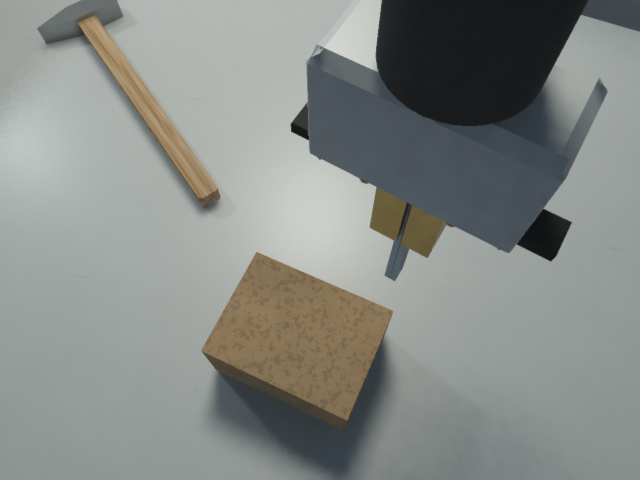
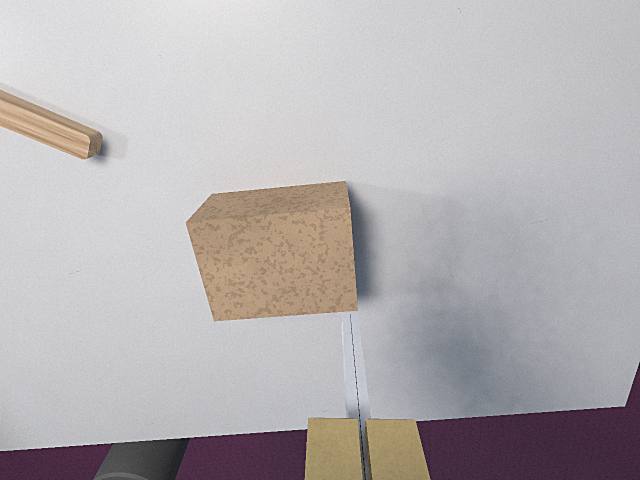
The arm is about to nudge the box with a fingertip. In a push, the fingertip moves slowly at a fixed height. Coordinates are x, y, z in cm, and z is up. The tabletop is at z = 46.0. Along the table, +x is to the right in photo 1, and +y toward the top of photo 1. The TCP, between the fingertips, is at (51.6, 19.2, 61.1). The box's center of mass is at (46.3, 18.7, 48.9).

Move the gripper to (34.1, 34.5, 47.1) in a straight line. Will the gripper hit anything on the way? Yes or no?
No
